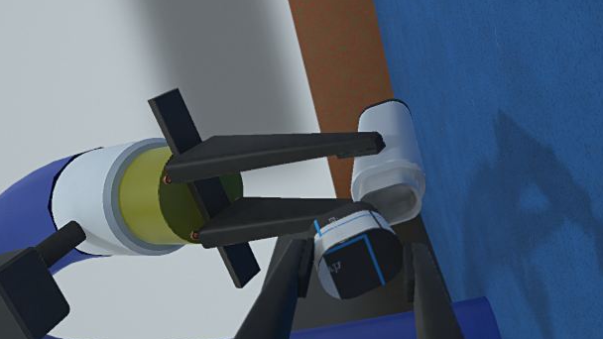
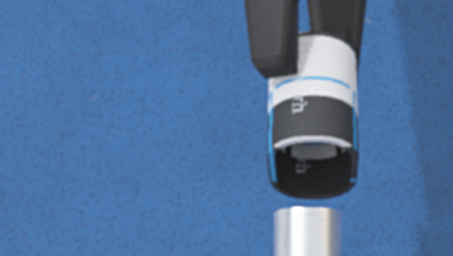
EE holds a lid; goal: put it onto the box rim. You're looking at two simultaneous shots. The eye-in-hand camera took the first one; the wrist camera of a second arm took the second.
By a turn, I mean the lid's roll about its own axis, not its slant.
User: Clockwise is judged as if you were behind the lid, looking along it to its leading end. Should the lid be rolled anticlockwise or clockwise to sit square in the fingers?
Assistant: Clockwise
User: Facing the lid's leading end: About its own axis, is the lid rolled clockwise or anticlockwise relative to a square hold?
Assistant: Clockwise
